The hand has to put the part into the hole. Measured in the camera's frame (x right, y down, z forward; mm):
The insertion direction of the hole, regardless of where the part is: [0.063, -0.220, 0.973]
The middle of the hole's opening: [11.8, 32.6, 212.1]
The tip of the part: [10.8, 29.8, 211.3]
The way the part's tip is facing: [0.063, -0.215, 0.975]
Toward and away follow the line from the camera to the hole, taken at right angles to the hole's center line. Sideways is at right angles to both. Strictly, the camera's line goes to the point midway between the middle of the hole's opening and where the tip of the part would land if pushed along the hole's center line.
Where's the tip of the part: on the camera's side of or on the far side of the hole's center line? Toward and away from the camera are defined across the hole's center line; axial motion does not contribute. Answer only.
Camera's side
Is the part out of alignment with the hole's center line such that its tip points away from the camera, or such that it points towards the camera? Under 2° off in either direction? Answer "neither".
neither
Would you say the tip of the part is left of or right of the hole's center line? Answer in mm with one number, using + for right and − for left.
-1.0
